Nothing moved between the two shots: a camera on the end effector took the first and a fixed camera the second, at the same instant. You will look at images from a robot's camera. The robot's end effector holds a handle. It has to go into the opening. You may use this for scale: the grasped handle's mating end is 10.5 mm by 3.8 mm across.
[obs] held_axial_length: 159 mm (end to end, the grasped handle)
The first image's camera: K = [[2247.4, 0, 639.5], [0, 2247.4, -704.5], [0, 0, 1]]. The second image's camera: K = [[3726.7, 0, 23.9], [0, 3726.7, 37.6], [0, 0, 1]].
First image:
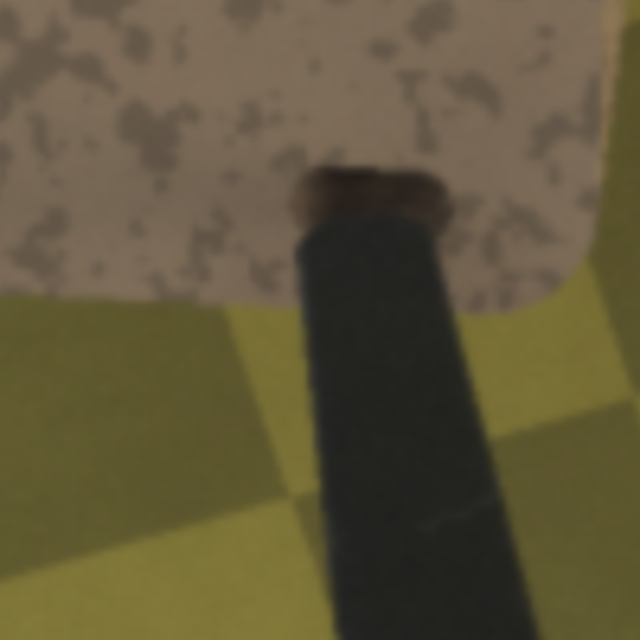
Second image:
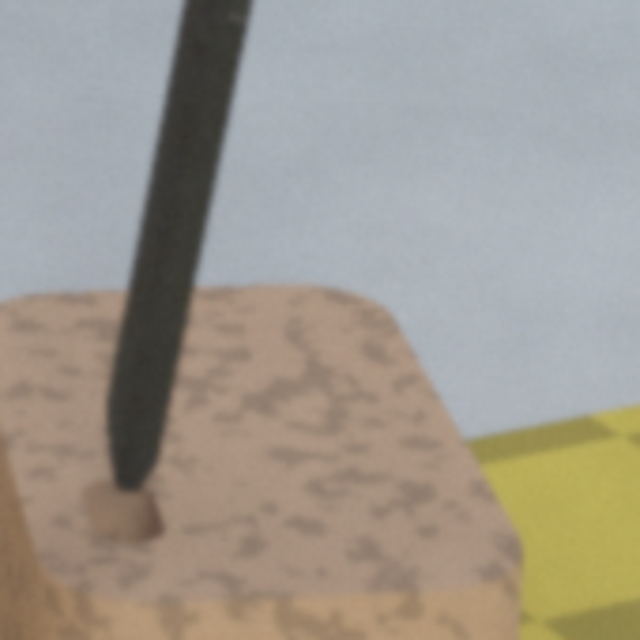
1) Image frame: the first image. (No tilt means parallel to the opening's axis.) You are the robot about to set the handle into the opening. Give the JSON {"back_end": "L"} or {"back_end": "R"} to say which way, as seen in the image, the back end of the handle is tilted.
{"back_end": "R"}
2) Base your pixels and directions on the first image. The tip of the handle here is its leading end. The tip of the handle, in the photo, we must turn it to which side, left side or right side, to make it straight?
right
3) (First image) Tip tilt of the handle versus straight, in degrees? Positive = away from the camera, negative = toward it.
+10°
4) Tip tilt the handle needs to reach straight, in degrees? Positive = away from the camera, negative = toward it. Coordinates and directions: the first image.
-10°
